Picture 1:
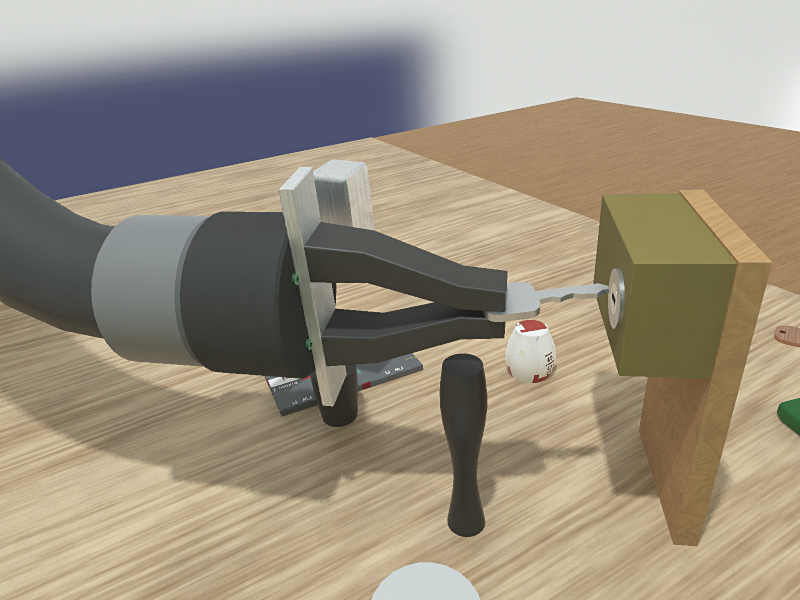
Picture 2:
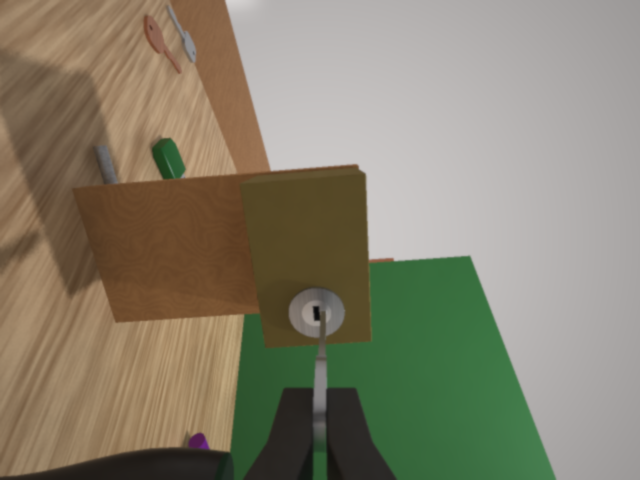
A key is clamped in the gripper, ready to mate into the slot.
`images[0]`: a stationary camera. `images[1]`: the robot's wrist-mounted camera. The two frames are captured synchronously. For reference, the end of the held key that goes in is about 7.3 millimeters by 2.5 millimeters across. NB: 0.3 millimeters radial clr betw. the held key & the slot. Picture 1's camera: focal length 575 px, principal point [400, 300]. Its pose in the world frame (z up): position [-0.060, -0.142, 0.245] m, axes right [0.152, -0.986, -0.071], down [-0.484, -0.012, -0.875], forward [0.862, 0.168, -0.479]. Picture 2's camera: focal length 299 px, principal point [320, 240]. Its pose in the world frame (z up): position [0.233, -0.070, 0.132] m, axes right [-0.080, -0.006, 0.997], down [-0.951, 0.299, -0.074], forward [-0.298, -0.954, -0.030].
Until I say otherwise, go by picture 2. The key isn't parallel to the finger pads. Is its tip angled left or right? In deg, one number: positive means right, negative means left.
+2
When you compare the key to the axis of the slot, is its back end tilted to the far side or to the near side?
Far side
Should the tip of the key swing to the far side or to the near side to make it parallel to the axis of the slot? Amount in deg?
Far side, 11°
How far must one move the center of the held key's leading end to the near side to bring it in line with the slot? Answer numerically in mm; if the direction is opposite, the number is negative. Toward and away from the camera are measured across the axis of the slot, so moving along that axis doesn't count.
-2.1
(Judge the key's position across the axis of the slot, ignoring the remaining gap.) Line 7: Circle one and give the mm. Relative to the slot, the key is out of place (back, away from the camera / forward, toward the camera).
Forward, toward the camera, 2.1 mm
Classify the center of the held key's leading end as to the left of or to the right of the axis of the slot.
Right
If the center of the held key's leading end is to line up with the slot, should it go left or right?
Left
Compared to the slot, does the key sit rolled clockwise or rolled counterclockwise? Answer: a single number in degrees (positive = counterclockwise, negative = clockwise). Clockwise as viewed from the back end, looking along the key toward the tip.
-5
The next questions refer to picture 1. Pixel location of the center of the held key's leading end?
[608, 289]
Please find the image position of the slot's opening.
[613, 298]
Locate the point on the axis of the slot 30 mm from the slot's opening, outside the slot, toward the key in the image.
[540, 297]
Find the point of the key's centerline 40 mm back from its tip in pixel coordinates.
[513, 300]
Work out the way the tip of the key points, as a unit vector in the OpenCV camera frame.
[0.99, -0.12, -0.02]
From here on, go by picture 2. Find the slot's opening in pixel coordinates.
[316, 313]
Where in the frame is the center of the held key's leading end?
[323, 312]
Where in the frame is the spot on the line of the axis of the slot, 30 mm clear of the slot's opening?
[315, 358]
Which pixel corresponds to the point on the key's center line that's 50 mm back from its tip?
[319, 428]
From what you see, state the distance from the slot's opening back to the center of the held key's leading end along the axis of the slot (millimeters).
2.2 mm
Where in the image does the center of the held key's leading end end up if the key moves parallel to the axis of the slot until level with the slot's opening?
[323, 309]
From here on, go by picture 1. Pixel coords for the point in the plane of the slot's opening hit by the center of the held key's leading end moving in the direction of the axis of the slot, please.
[613, 289]
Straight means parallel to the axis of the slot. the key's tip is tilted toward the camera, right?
no
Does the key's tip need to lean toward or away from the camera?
It needs to lean toward the camera.
